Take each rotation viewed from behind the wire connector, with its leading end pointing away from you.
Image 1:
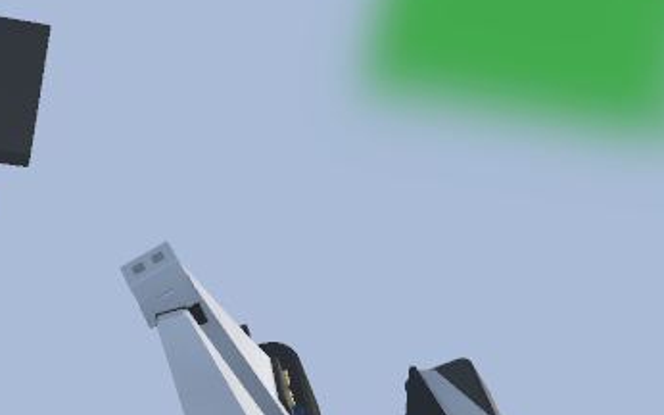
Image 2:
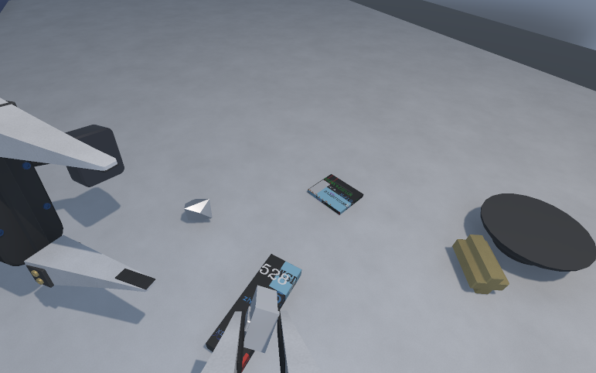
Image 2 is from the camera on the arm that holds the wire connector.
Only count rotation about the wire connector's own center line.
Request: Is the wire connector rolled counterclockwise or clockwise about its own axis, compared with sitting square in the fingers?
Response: clockwise
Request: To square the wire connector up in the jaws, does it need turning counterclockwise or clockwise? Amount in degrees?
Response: 18.1° counterclockwise
